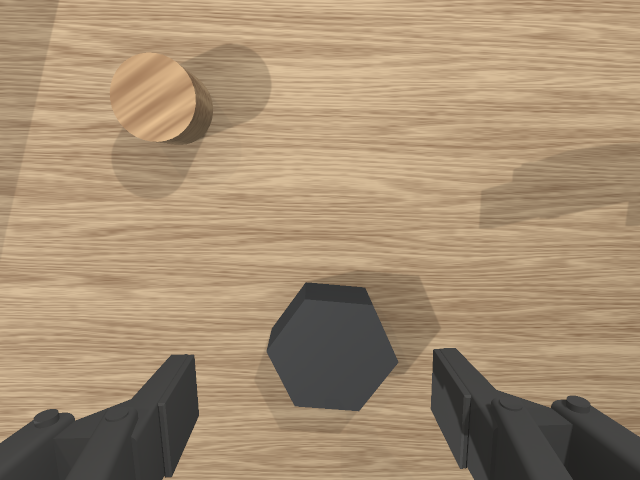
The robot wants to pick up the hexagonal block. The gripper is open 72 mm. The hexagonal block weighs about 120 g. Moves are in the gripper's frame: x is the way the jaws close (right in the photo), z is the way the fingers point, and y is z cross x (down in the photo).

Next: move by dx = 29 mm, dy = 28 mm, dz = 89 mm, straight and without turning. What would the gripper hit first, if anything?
Nothing

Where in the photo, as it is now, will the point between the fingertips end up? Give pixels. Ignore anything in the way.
(368, 339)

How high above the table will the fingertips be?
46 mm

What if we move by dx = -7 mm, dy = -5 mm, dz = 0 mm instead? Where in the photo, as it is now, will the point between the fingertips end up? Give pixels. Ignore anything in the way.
(293, 368)
